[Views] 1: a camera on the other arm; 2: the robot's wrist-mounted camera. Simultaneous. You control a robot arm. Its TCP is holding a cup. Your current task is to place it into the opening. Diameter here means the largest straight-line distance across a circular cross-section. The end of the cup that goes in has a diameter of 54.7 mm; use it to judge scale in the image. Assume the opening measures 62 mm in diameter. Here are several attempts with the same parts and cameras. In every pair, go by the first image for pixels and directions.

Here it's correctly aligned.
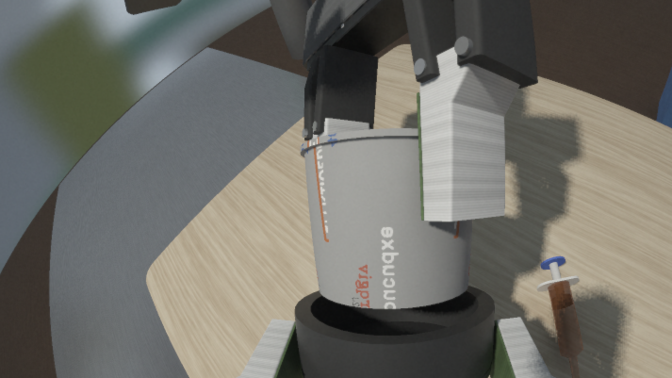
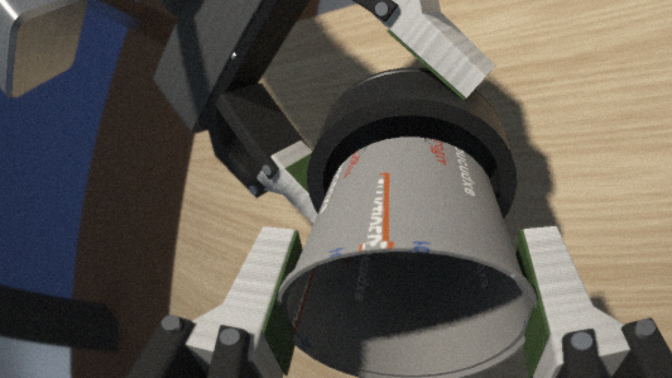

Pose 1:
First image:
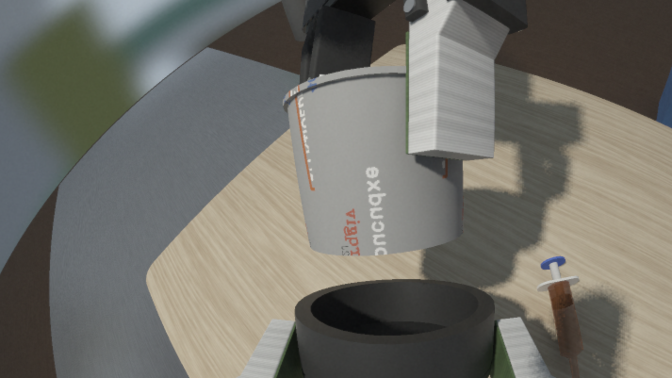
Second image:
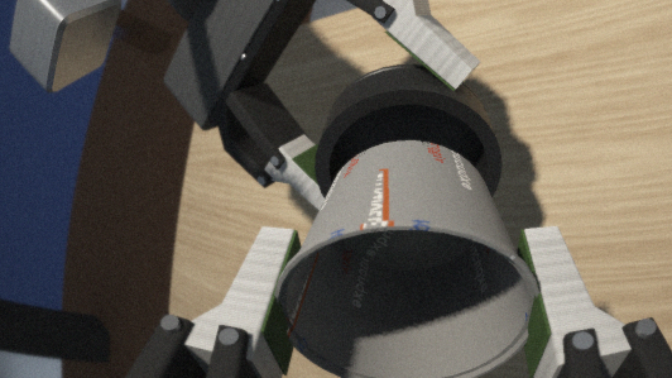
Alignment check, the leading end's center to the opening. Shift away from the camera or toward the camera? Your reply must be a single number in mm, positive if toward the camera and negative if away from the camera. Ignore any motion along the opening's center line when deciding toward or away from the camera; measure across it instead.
-1.6

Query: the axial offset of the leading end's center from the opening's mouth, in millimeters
25.3 mm

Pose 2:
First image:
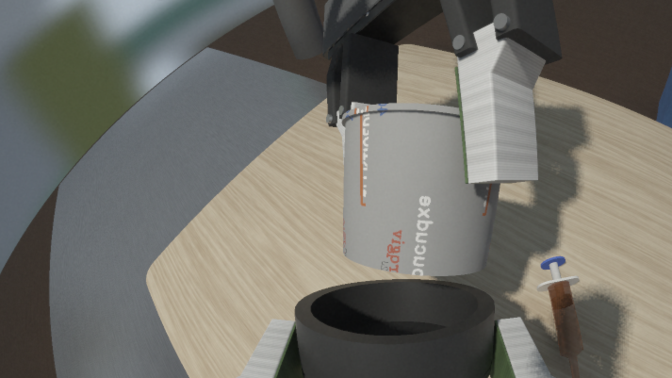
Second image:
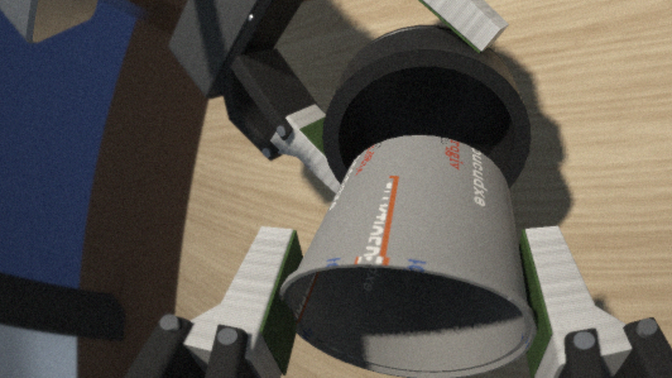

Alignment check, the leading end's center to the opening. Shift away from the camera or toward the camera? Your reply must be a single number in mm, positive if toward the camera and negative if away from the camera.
6.2

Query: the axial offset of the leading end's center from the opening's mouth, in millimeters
16.1 mm
